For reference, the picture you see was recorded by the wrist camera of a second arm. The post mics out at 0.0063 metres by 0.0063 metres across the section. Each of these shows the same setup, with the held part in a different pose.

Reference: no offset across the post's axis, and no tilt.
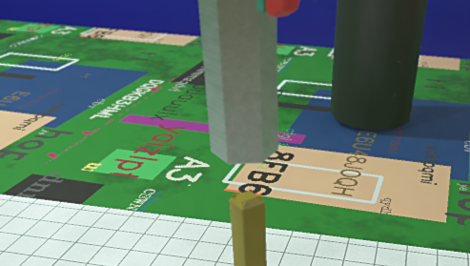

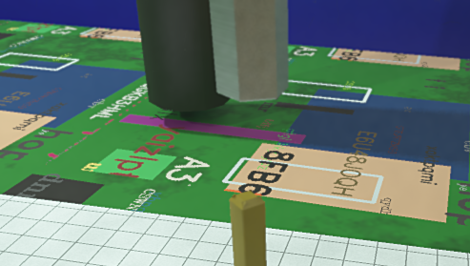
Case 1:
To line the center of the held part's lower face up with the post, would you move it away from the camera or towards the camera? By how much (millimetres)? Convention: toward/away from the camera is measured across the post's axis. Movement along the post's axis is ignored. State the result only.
1.7 mm away
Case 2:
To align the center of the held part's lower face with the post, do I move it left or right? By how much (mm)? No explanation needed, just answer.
2.3 mm left
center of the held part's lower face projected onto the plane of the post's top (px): (257, 199)
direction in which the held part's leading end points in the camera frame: [-0.01, 0.85, 0.53]
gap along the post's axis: 25.6 mm

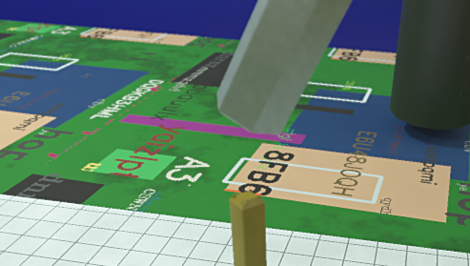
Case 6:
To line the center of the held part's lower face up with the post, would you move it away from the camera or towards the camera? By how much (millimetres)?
9.9 mm away
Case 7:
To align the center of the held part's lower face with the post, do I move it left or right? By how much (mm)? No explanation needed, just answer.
1.0 mm left
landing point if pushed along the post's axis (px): (252, 217)
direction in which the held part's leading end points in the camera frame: [-0.46, 0.74, 0.50]
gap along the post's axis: 23.5 mm

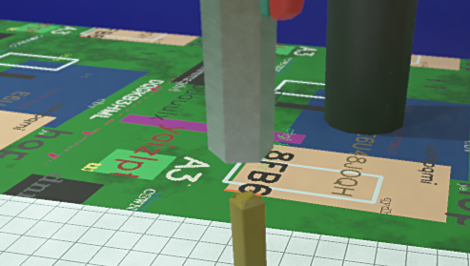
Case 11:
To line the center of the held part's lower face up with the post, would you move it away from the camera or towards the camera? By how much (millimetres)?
3.8 mm towards
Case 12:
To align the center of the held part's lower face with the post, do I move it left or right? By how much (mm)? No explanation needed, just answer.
0.8 mm right
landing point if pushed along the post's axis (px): (243, 188)
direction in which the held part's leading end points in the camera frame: [-0.06, 0.81, 0.59]
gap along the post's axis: 10.0 mm

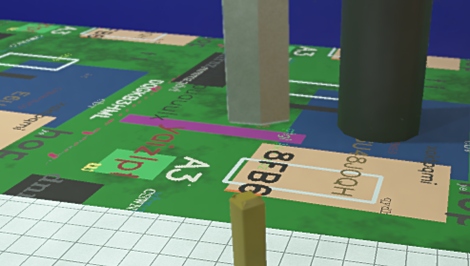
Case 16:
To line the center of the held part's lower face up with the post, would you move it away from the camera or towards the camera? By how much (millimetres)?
1.8 mm towards
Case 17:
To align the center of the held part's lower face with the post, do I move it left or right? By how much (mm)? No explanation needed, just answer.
3.2 mm left
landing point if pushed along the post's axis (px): (260, 191)
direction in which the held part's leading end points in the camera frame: [0.00, 0.93, 0.38]
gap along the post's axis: 18.1 mm

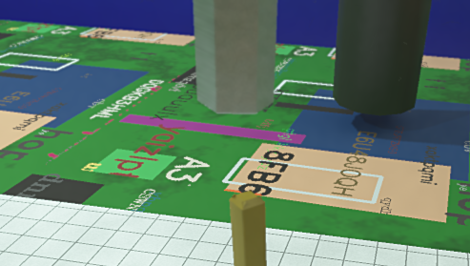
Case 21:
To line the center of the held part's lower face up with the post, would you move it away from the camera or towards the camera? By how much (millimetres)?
7.7 mm away
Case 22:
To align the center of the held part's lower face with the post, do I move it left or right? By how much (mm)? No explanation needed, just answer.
1.4 mm right
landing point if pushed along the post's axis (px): (241, 212)
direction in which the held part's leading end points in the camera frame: [-0.07, 0.84, 0.54]
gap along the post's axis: 25.3 mm

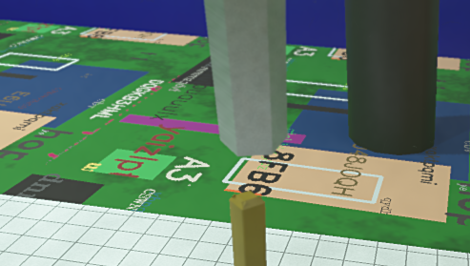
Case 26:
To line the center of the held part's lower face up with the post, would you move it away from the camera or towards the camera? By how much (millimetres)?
1.2 mm towards
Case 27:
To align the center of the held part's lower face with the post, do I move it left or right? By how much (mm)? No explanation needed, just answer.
2.1 mm left
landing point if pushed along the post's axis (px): (255, 192)
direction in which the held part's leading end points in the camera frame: [-0.01, 0.73, 0.69]
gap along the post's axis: 13.6 mm
